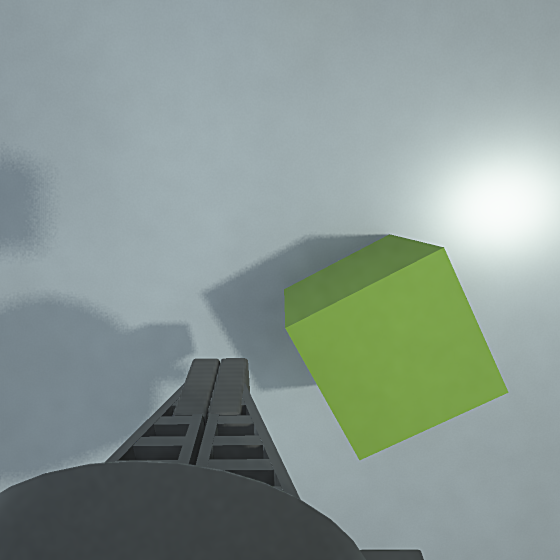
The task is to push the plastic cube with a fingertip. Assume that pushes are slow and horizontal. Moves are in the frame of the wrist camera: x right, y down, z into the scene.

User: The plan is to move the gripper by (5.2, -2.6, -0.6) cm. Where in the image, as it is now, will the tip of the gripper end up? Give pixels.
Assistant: (369, 303)

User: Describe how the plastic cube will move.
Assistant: It slides, and turns clockwise by about 40° (seen from above).

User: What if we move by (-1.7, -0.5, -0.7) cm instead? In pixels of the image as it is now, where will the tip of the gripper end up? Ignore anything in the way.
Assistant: (169, 365)

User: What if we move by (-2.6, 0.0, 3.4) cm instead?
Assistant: (178, 355)

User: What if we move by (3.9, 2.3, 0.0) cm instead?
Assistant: (329, 439)

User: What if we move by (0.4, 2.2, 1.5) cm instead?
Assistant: (237, 420)

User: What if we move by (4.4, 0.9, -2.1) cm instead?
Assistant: (358, 424)

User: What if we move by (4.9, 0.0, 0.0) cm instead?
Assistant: (358, 375)
